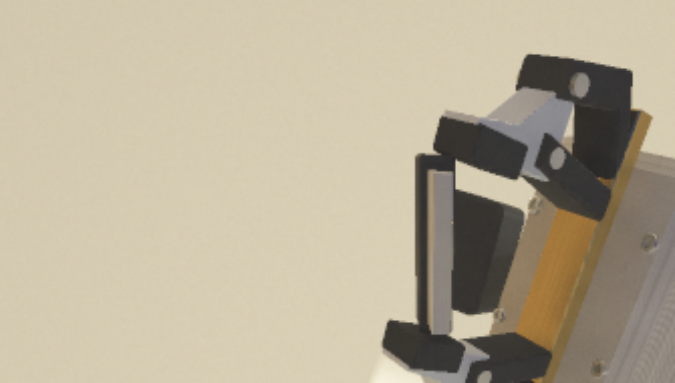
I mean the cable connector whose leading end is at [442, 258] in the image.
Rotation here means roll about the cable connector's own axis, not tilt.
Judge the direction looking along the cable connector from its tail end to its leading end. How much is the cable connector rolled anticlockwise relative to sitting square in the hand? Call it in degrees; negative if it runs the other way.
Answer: -15.6
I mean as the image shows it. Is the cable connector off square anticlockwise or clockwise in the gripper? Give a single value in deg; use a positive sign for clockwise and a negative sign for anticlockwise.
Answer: -15.6
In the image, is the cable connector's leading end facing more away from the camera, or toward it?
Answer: Toward
